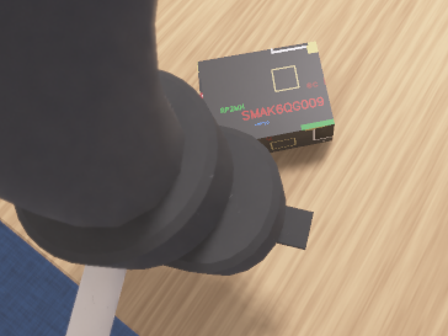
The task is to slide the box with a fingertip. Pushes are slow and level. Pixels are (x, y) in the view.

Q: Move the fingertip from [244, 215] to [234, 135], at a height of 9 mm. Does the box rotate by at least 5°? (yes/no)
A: yes
